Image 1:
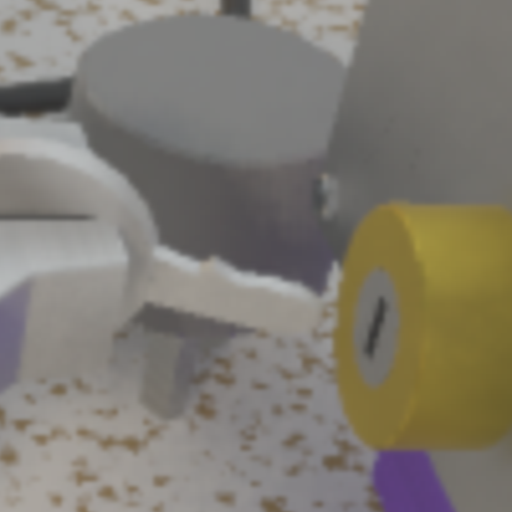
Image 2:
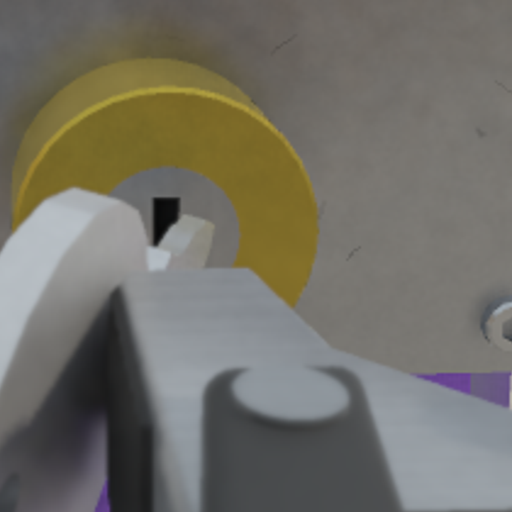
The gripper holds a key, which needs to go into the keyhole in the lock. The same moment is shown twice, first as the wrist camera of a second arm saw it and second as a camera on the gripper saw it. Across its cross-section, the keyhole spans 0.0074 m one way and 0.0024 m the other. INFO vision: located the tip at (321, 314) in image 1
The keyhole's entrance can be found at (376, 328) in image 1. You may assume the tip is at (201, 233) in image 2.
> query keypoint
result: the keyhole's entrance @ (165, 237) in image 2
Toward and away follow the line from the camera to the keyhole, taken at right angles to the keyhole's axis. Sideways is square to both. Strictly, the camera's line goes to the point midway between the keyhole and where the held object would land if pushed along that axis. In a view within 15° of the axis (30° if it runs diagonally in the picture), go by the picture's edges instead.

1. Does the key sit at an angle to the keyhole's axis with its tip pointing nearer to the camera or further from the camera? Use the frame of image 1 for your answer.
nearer

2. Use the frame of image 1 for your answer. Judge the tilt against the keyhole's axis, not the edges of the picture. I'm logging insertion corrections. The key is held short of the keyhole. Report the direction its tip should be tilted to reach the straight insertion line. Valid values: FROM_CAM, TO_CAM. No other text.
FROM_CAM

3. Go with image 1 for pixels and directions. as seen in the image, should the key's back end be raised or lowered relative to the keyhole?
it should be lowered.

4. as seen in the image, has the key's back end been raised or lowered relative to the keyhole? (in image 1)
it's been raised.

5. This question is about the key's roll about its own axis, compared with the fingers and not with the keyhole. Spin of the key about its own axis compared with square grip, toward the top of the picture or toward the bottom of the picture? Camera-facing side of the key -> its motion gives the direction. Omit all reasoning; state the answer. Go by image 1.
down

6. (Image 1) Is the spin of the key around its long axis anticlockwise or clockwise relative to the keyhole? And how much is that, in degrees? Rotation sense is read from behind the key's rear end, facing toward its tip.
clockwise, 9 deg

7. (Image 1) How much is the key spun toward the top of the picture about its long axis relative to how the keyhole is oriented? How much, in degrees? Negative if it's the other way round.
-9

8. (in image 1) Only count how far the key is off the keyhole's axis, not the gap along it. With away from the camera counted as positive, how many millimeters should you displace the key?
3 mm

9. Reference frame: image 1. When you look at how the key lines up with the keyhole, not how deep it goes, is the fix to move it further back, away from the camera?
Yes
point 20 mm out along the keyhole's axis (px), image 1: (201, 328)
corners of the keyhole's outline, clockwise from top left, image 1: (381, 293), (387, 306), (370, 362), (364, 349)
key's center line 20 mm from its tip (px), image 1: (143, 270)
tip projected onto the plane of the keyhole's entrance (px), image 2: (186, 203)
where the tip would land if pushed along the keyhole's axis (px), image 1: (387, 314)
